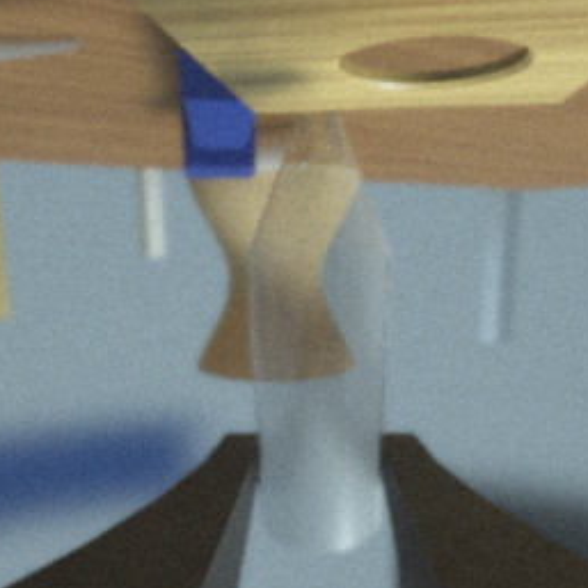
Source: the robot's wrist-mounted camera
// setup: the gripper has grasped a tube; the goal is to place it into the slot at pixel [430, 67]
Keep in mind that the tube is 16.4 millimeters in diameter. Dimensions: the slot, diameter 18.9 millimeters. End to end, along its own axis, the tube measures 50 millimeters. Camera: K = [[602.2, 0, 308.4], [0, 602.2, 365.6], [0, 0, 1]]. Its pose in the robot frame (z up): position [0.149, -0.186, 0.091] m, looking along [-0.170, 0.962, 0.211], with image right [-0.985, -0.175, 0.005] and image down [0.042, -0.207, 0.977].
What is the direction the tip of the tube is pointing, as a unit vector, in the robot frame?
[0.03, -0.16, -0.99]
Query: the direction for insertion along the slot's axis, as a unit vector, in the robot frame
[0.00, 0.00, -1.00]
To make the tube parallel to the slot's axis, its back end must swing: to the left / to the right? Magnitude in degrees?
1 deg right
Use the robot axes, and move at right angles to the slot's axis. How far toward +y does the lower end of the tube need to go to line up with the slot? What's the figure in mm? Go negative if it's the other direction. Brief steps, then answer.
Move to the right ≈ 11.5 mm, along [-0.96, -0.27, 0.00]
Move away from the viewer ≈ -0.2 mm, along [-0.27, 0.96, 0.00]
y: 11.5 × -0.27 + -0.2 × 0.96 = -3.3 mm
Answer: -3.3
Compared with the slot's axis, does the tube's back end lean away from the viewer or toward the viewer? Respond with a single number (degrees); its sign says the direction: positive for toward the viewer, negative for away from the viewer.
-9
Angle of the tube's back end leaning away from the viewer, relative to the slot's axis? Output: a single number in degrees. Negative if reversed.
9
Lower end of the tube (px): (318, 114)
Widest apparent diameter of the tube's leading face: 39 px
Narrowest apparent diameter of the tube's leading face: 1 px
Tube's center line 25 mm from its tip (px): (319, 337)
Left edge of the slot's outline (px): (338, 70)
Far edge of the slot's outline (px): (422, 88)
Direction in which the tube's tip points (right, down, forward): [-0.01, -0.93, -0.37]
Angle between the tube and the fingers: 97 deg
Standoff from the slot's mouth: 4.2 mm
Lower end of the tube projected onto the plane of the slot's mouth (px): (318, 71)
